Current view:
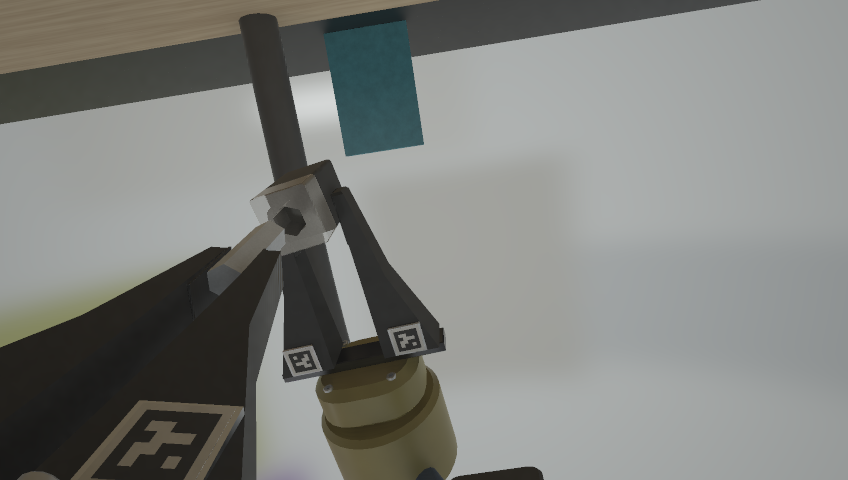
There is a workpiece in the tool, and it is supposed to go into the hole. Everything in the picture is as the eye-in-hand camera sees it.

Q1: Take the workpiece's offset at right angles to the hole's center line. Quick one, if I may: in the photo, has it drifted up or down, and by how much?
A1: Up, 1.8 mm
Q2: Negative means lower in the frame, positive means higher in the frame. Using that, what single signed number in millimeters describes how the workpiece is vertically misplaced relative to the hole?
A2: +1.8 mm
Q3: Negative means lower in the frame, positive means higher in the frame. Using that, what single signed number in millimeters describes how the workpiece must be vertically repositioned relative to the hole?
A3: -1.8 mm
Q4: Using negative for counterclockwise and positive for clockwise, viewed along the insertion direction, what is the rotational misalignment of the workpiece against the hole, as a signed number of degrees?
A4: +22°
